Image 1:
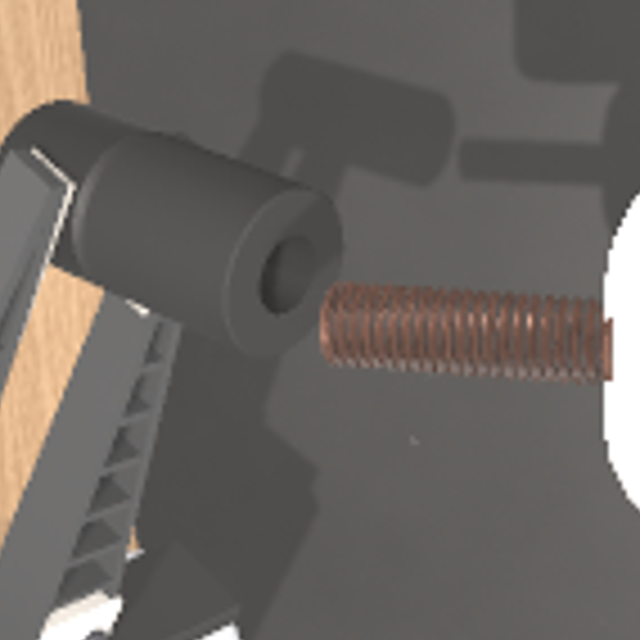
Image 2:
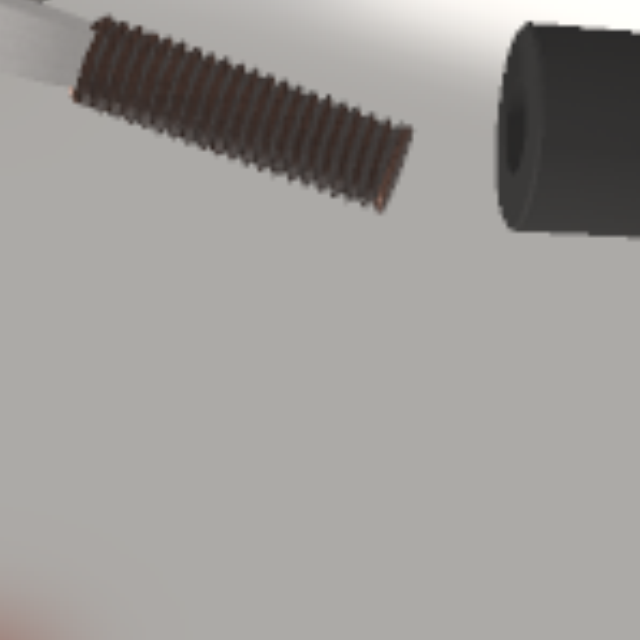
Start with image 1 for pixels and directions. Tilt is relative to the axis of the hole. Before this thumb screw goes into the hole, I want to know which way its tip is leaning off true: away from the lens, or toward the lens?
Toward the lens
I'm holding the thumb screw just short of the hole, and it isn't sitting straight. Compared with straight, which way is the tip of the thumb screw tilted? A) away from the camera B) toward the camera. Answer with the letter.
B
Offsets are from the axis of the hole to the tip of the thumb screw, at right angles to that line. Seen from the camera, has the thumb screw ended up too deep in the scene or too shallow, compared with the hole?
Too shallow
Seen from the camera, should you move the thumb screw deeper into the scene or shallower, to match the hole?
Deeper
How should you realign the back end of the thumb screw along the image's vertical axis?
Tilt it down
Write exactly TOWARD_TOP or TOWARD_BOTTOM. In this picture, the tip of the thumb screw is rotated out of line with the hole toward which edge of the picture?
TOWARD_BOTTOM
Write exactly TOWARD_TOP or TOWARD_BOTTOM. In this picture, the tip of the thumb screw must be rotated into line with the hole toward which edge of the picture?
TOWARD_TOP
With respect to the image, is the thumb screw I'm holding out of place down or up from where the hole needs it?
down
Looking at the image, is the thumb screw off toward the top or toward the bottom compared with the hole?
It's off toward the bottom of the image.
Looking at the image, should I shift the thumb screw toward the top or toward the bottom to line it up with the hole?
Shift it toward the top of the image.
